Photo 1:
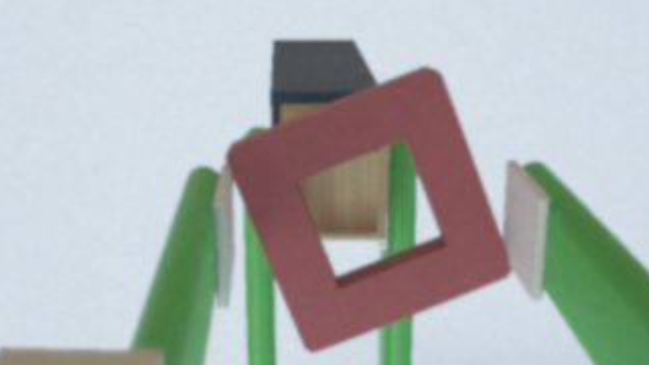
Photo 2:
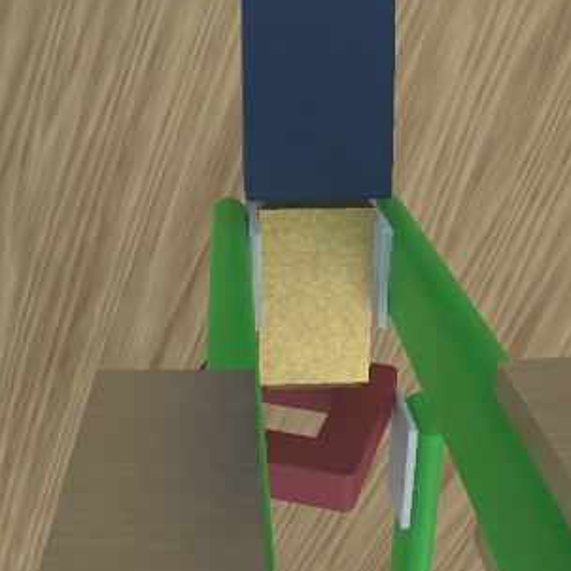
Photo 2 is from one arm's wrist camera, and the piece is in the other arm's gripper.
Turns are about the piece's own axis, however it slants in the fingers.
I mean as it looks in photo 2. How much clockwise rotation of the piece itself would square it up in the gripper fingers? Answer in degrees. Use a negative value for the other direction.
-21.2
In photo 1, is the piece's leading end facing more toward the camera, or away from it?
Away
